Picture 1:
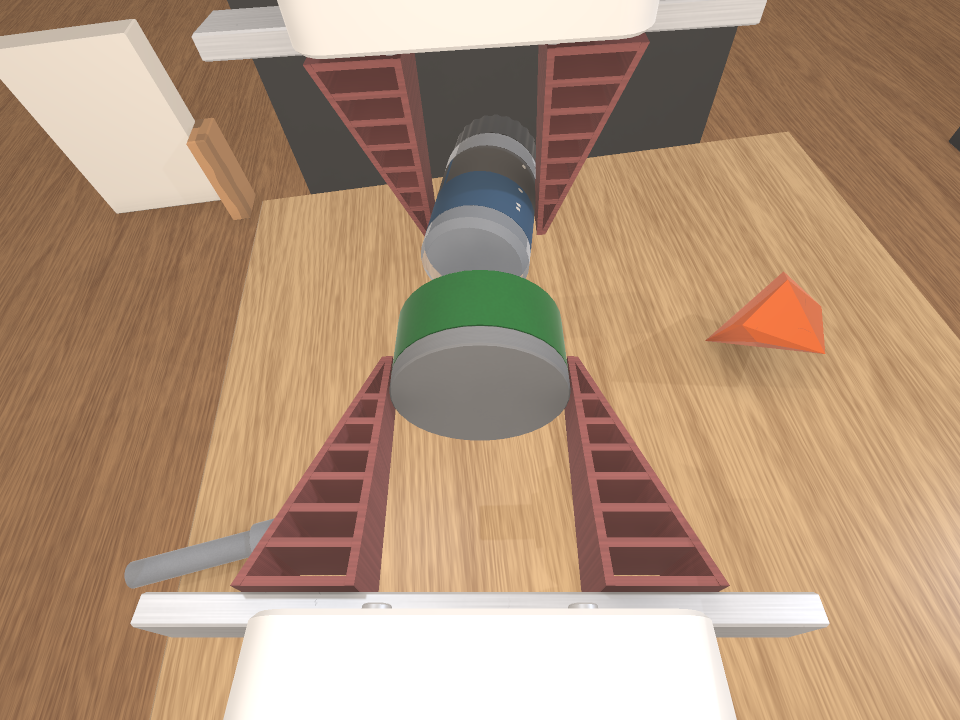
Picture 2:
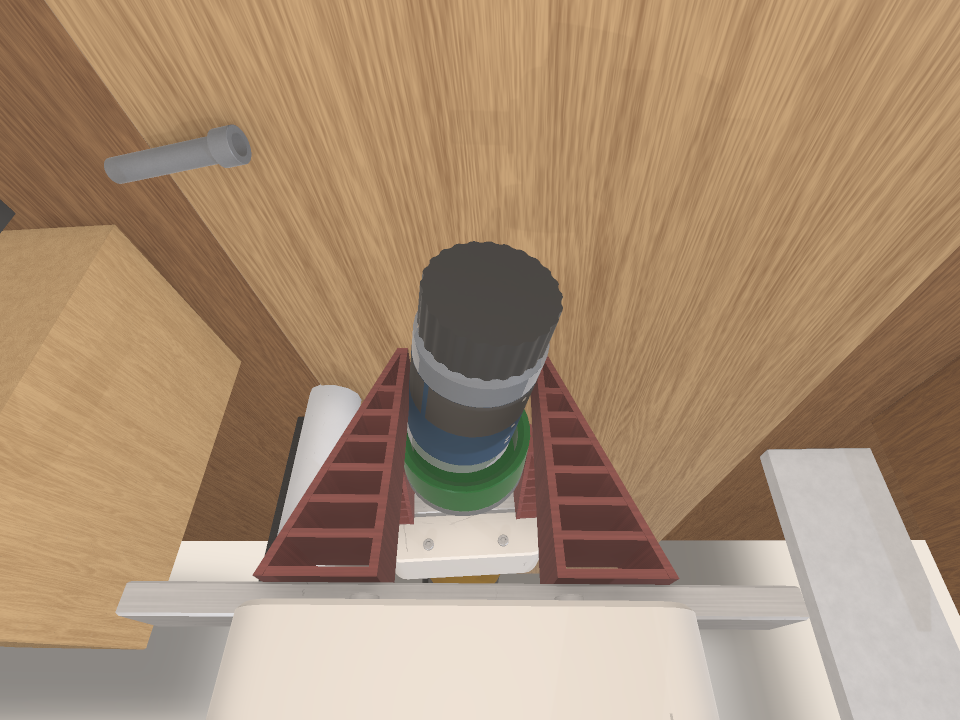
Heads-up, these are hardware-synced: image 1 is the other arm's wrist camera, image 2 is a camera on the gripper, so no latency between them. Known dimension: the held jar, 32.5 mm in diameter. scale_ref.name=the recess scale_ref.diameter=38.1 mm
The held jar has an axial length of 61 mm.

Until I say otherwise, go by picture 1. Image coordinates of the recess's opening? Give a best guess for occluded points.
(479, 328)
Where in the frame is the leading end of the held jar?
(473, 267)
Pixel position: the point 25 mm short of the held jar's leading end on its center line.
(484, 215)
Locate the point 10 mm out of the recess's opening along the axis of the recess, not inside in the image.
(479, 303)
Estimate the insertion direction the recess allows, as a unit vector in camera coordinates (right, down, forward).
[0.00, 0.80, -0.59]
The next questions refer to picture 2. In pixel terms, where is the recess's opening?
(464, 428)
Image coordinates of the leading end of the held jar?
(458, 426)
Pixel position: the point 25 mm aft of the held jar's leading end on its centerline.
(469, 382)
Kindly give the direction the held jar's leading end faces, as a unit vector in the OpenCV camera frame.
[-0.15, 0.59, 0.79]
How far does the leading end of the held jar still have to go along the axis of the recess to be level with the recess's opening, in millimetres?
17 mm
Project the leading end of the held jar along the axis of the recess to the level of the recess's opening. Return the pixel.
(459, 449)
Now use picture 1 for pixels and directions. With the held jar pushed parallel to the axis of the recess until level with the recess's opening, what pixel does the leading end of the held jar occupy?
(473, 309)
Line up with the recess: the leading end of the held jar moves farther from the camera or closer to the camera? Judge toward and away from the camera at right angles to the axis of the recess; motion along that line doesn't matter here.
Farther
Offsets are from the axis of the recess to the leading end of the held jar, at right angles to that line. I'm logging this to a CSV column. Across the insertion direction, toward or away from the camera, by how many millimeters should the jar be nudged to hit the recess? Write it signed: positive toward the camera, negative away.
-8
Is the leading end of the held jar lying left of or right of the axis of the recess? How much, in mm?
2 mm left
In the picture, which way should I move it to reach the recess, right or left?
right
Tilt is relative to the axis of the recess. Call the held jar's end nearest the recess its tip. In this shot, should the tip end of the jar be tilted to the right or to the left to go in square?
It should be tilted to the right.
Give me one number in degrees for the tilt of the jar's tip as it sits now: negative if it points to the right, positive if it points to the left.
+7°
